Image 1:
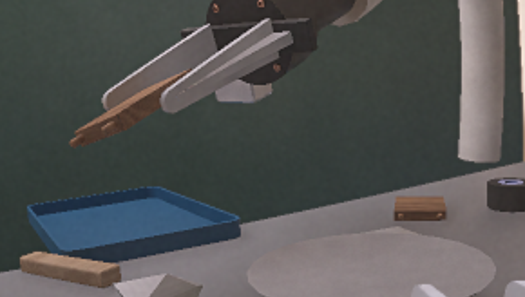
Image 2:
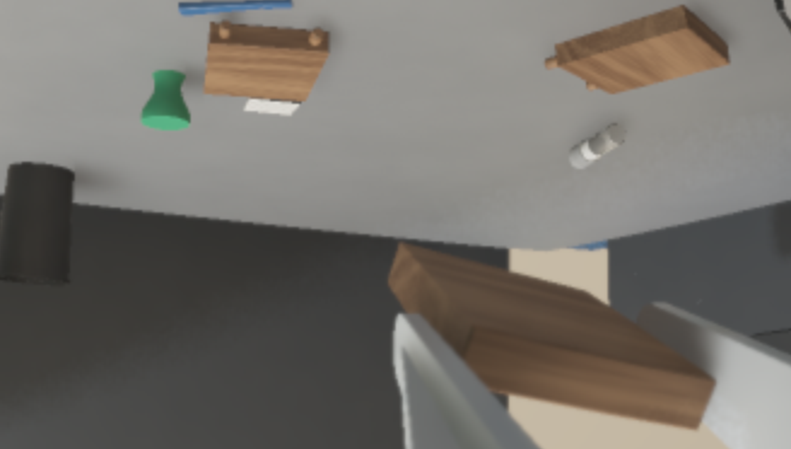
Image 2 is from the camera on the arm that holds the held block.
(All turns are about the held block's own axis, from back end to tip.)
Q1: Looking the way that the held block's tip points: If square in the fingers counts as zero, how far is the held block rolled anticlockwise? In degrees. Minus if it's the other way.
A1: -15
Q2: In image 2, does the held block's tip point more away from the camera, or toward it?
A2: away
